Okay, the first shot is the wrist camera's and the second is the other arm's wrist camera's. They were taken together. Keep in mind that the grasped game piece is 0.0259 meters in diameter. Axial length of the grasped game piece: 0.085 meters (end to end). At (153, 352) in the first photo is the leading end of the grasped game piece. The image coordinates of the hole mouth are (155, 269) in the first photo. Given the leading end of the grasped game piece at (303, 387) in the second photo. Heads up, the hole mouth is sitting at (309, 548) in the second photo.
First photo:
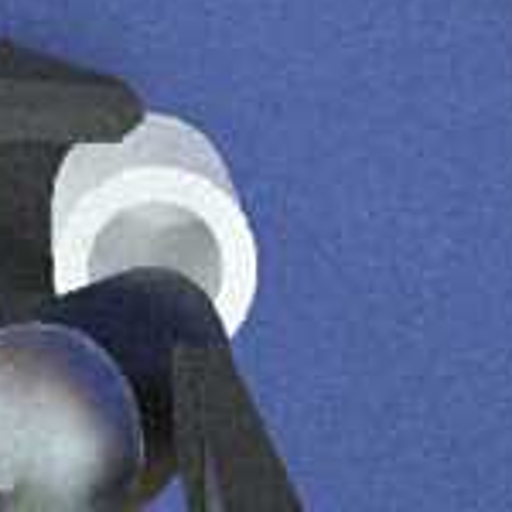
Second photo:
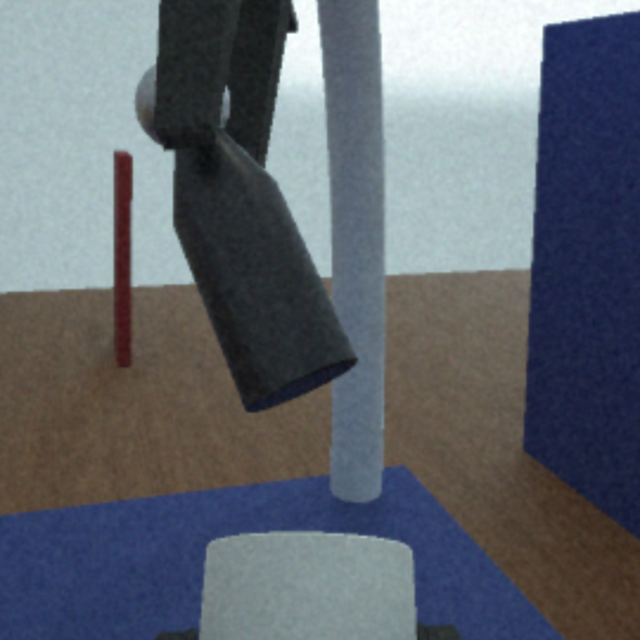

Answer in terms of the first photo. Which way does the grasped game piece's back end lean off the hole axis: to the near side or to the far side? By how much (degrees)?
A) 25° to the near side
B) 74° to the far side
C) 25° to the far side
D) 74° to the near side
A

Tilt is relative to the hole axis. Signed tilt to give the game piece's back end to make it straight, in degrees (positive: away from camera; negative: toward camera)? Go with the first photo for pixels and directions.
+25°

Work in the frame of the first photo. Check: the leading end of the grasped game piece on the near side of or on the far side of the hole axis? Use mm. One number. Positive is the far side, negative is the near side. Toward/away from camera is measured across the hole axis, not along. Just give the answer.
-2

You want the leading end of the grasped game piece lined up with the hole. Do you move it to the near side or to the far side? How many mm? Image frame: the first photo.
2 mm to the far side
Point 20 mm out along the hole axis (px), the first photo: (166, 326)
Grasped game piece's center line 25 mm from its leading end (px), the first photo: (123, 376)
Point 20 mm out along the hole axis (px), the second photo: (311, 441)
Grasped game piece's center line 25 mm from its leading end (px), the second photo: (258, 281)
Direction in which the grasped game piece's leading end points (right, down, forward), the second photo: [0.40, 0.84, -0.36]
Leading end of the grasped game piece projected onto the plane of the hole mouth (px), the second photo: (299, 546)
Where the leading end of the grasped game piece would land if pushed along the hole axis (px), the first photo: (138, 263)
